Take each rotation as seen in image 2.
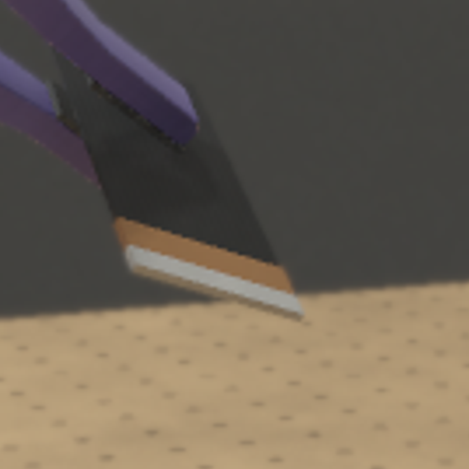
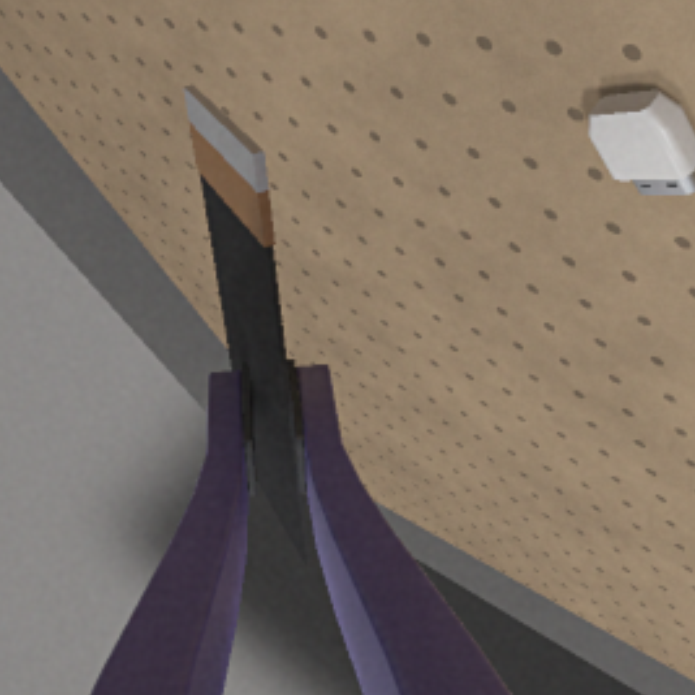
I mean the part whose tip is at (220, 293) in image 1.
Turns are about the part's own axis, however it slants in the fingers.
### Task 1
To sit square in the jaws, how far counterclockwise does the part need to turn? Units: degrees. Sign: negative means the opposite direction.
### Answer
-19

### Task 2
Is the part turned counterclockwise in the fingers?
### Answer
yes
